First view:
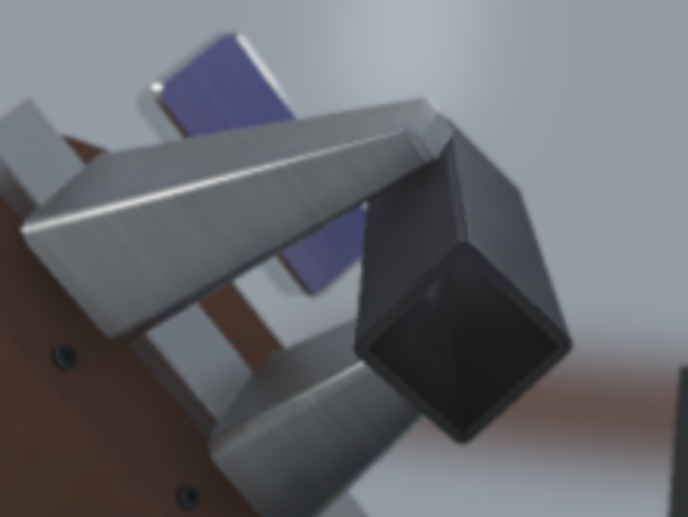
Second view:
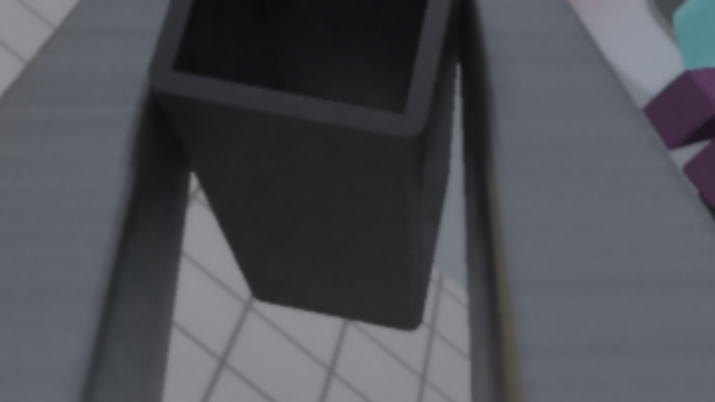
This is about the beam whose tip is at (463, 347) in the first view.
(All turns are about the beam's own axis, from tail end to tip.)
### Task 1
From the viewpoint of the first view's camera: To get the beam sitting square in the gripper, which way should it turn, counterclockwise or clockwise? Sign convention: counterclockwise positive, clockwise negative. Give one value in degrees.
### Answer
-11
